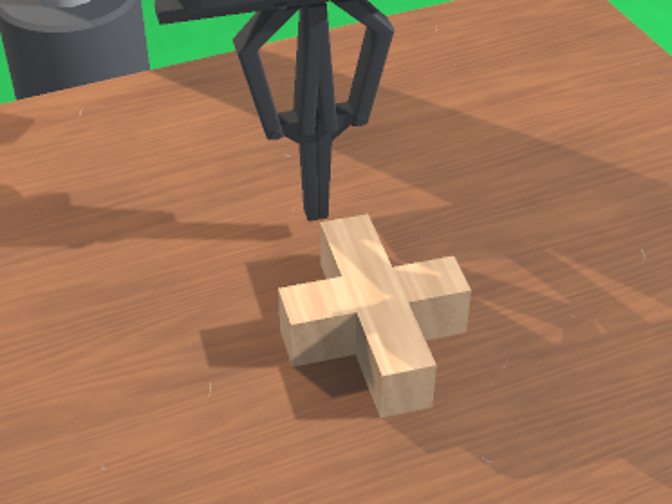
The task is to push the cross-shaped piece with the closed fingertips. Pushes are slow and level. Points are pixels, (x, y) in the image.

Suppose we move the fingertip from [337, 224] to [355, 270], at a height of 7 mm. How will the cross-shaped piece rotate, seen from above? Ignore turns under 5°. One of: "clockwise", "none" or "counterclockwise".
none
